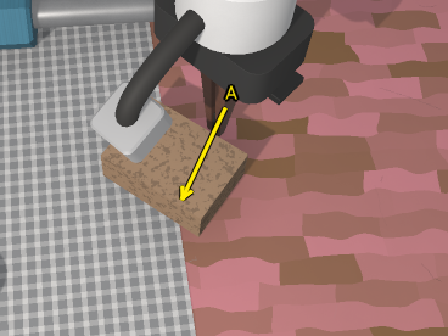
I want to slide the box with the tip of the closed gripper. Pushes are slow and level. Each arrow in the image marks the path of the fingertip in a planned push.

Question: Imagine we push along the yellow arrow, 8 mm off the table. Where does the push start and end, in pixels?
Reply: From (224, 108) to (182, 198)

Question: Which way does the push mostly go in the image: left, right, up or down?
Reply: down

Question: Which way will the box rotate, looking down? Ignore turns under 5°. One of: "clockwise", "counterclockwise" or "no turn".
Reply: clockwise
